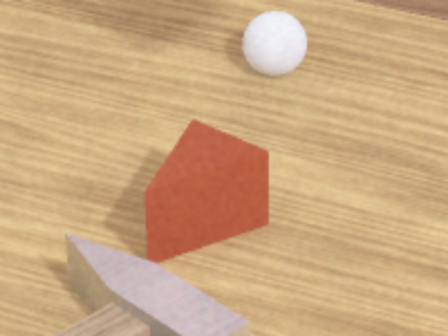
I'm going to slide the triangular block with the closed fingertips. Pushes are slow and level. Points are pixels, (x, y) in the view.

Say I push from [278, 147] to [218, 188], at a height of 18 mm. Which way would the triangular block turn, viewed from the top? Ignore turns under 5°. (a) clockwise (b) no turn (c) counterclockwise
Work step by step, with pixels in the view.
In the view, it goes mostly left.
The center of mass is at [203, 190]. Projected to the push's height, it's at [203, 197].
The push's line passes through the center of mass.
Pushing left, through the center of mass, slides it with almost no turn.
Answer: b
